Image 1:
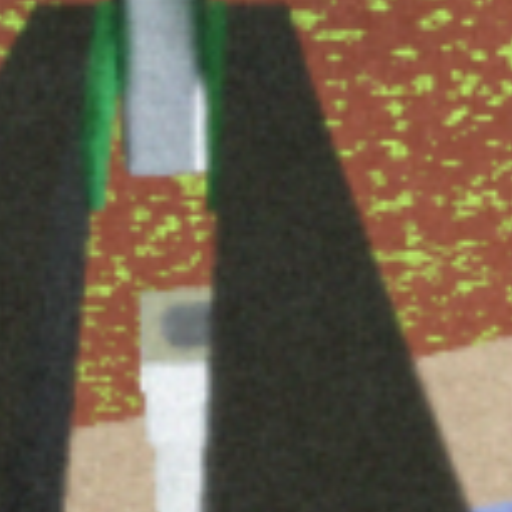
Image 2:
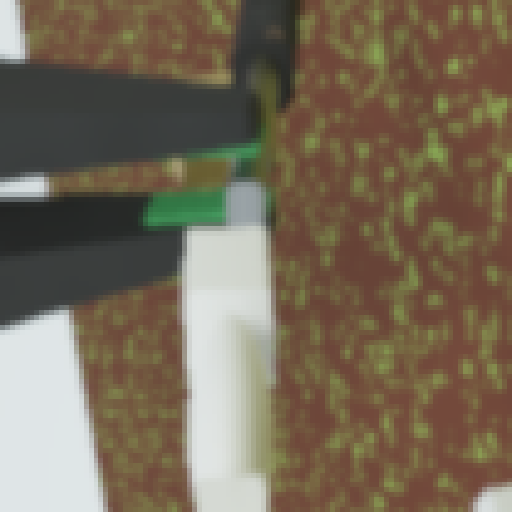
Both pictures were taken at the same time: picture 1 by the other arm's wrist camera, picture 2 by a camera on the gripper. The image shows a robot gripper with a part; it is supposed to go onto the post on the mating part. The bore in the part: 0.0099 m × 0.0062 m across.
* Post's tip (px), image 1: (166, 154)
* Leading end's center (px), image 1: (203, 324)
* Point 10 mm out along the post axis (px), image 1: (169, 219)
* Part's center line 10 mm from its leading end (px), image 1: (203, 370)
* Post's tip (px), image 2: (245, 209)
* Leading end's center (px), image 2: (228, 275)
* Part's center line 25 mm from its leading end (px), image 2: (230, 371)
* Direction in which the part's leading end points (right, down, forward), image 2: [-0.06, -0.58, 0.82]
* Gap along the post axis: 28 mm
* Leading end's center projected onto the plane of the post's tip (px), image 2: (240, 189)
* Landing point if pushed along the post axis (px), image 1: (199, 157)
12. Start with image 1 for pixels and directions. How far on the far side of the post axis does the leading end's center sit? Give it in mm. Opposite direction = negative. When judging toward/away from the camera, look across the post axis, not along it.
-1
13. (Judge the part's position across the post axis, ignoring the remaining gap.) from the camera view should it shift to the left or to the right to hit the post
to the left
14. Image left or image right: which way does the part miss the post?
Image right
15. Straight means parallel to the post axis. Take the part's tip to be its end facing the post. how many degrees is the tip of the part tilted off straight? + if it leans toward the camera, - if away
+4°
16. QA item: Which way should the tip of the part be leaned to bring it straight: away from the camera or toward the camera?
The tip should be leaned 4° away from the camera.
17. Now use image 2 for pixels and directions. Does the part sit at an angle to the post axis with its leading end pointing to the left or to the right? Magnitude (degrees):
4° left
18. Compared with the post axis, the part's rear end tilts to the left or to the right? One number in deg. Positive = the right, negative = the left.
4
